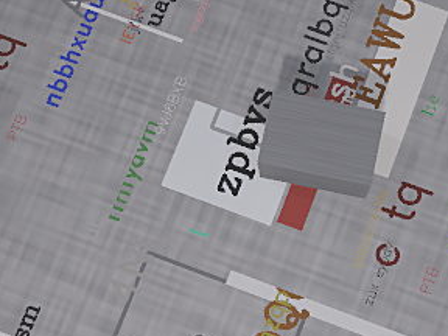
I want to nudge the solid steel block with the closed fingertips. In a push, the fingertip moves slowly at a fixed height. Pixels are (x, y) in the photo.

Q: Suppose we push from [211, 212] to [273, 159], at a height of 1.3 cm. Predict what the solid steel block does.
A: It slides, and turns clockwise by about 20° (seen from above).
